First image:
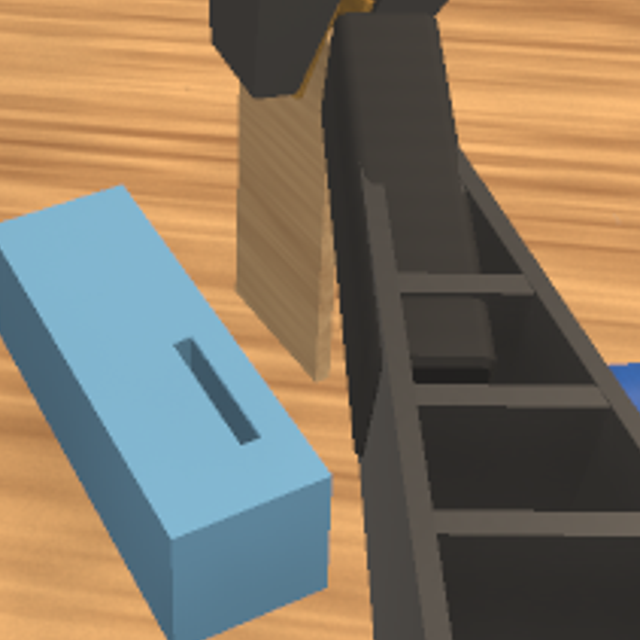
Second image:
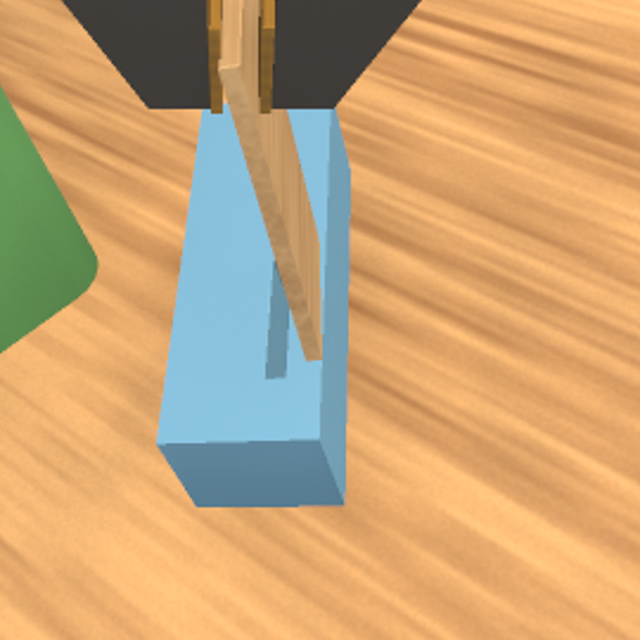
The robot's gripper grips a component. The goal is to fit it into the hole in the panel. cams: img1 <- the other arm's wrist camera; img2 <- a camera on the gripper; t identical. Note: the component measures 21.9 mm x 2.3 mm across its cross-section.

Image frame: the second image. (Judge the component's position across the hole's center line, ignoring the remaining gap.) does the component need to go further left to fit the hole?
yes

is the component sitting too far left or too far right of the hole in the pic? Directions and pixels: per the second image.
too far right

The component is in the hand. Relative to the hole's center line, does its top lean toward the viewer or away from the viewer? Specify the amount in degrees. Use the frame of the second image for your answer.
away, 1 degree

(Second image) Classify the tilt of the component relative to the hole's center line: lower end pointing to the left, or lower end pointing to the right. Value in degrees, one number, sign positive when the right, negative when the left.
-2

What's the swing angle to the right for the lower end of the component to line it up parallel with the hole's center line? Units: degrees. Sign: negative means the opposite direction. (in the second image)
2

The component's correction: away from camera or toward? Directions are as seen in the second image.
Away from the camera.

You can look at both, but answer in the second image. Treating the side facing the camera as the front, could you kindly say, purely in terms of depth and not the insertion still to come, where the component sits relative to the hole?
In front of it
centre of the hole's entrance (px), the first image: (214, 388)
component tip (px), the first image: (280, 334)
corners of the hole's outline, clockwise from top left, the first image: (172, 342), (190, 336), (260, 436), (240, 444)
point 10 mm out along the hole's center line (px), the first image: (214, 338)
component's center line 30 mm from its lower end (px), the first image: (286, 165)
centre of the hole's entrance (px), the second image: (278, 315)
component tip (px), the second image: (313, 298)
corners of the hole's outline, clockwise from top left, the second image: (273, 259), (291, 258), (284, 376), (264, 377)
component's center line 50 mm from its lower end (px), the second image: (243, 42)
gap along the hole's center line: 12.1 mm
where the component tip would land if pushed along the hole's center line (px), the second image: (327, 341)
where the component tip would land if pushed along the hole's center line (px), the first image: (279, 394)
